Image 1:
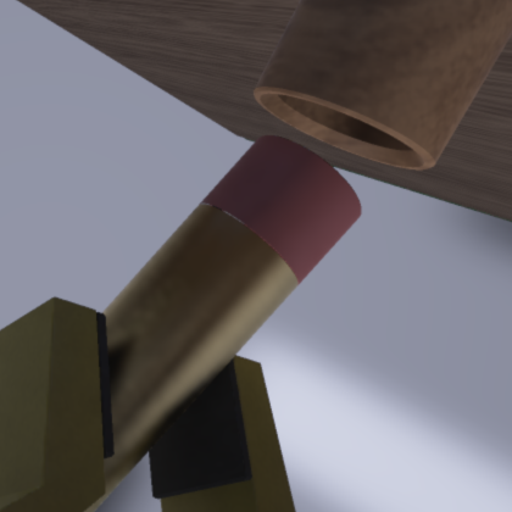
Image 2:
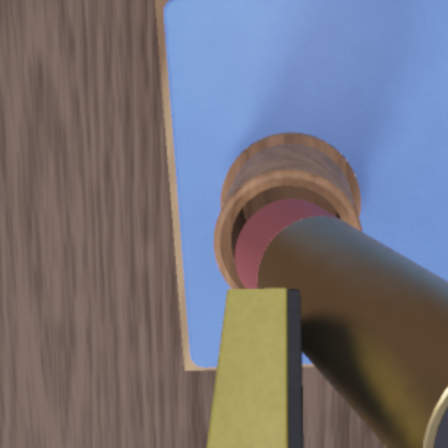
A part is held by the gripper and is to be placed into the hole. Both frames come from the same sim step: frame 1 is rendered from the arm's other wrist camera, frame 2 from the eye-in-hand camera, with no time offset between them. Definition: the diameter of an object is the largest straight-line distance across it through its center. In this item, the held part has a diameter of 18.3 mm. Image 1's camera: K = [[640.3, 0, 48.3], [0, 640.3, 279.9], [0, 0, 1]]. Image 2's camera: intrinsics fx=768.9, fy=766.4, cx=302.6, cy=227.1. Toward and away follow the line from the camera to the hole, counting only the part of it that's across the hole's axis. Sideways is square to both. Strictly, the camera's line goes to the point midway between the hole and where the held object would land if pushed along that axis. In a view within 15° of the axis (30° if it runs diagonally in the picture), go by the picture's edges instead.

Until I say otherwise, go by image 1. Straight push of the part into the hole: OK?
Not yet. Swing the part's tail end 13° right and 14° away from the camera, pivoting on its leading end. Then guide it straight in.
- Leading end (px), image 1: [308, 176]
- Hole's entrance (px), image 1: [338, 131]
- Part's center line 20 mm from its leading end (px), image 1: [216, 279]
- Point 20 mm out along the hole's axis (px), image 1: [269, 255]
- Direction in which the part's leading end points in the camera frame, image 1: [0.67, -0.75, -0.01]
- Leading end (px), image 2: [287, 252]
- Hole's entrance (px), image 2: [288, 244]
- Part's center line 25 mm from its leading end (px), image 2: [344, 298]
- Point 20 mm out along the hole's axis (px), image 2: [286, 280]
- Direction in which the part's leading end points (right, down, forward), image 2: [-0.33, -0.23, 0.92]
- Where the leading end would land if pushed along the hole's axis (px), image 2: [288, 240]
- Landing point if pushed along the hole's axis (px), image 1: [333, 130]

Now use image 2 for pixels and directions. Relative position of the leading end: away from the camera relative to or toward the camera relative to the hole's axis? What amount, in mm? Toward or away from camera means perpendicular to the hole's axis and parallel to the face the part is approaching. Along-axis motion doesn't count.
Toward, 0.7 mm

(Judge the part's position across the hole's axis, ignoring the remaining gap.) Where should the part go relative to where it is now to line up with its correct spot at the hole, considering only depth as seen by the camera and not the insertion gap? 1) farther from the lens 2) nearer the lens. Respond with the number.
1
